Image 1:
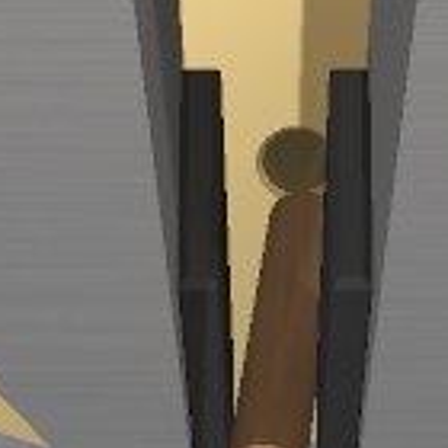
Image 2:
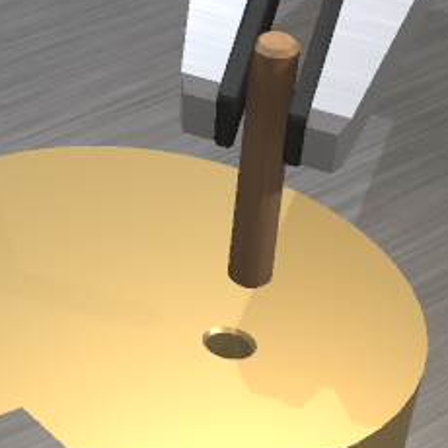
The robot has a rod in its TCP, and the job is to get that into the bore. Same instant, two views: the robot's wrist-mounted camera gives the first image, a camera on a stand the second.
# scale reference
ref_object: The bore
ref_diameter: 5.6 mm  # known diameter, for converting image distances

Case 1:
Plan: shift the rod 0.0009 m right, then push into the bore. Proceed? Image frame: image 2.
Not yet. That move goes the wrong way. Tilt the rod's back end 3° right and 4° to the far side, pivoting on its leading end. Shift the rod 0.0009 m left. Then slide it straight in.
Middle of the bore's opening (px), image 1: (297, 164)
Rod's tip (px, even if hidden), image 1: (304, 216)
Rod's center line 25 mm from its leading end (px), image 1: (274, 410)
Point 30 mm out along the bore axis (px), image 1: (284, 358)
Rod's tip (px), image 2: (249, 278)
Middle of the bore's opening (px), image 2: (229, 342)
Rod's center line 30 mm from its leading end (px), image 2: (274, 62)
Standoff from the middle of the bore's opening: 0.0095 m
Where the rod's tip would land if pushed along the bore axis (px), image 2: (236, 343)
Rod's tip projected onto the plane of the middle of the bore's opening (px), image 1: (307, 160)
